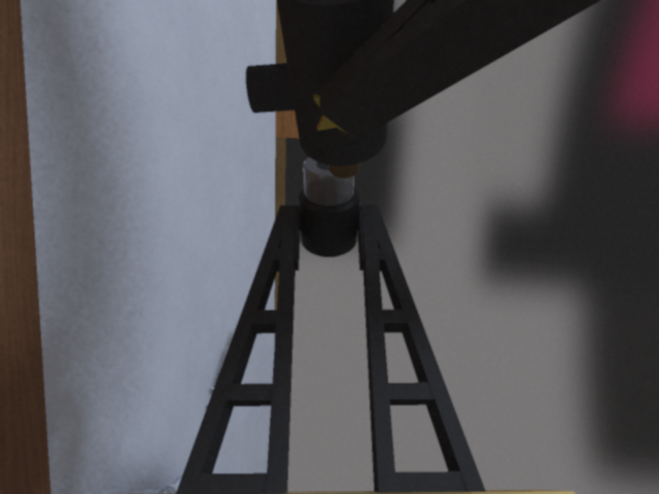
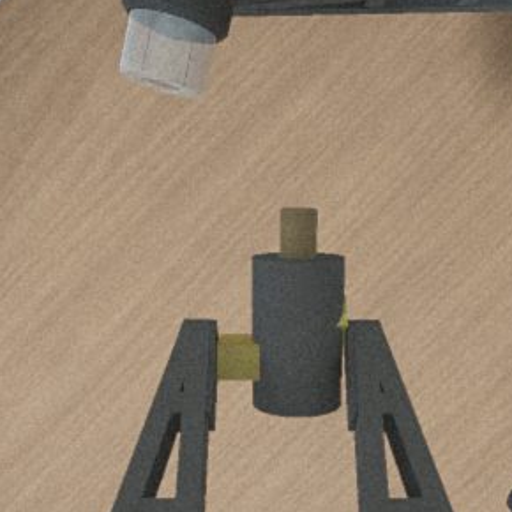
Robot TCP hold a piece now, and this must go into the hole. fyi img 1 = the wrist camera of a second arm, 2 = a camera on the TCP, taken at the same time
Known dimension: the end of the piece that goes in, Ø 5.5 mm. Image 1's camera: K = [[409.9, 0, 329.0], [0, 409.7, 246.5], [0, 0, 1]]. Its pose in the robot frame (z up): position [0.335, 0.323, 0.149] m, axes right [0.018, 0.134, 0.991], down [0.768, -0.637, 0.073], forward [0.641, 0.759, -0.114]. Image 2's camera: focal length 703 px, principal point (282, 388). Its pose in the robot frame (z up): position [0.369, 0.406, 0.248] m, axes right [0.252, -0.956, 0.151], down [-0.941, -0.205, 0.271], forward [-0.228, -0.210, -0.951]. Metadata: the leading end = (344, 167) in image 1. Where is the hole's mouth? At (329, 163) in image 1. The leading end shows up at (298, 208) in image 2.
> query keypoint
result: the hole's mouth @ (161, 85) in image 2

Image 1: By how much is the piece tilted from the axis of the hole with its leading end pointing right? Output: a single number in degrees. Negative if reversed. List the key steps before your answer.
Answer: Leading end at (344, 167)
20 mm back along its center line: (338, 59)
If it were straight, that would be at (348, 44)
The difference has a component of 9.7 px left
At about 7.14 px/mm, that's 9.7 / 7.14 = 1.4 mm
Its rear end leans asin(1.4 / 20) = 4° that way, so its leading end points right
Answer: +4

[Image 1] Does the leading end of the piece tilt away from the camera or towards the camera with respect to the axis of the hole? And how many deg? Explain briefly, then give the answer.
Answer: If it were straight, the piece would be seen about 61° from end-on
It's seen about 47° from end-on
Its rear end leans 61 - 47 = 14° towards the camera, so its leading end points away from the camera
Answer: Away, 14°

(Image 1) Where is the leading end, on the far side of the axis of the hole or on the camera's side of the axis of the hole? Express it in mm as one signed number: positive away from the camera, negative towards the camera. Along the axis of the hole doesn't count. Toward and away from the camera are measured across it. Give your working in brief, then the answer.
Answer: Image 1: leading end at (344, 167), hole at (329, 163)
Image 2: leading end at (298, 208), hole at (161, 85)
Let g be the gap along the axis, d the offset away from image 1's camera, and s the offset to the right in image 1
s ≈ 3.1 mm
In image 1 it looks -0.8 mm out along the axis: 0.88 g + 0.48 d - 0.01 s = -0.8
In image 2 it looks 22.6 mm across the axis (right is positive): -0.99 d - 0.15 s = 22.6
Solving: g = 11.8 mm, d = -23.3 mm
Answer: -23.3
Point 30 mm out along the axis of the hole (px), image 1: (329, 22)
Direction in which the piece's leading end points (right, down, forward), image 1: [0.07, 0.58, 0.81]
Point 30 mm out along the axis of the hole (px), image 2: (119, 288)
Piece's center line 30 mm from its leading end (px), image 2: (296, 402)
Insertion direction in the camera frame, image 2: [0.25, -0.95, -0.21]
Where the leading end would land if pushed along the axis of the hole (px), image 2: (319, 125)
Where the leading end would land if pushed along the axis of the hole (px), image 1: (342, 222)

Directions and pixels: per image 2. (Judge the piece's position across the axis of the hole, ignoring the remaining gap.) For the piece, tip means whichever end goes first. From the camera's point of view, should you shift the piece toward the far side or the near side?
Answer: The far side

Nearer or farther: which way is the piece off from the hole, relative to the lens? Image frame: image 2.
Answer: Nearer

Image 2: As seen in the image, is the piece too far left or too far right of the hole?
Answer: Too far right

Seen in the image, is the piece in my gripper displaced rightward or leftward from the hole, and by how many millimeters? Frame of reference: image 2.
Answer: Rightward, 23.2 mm
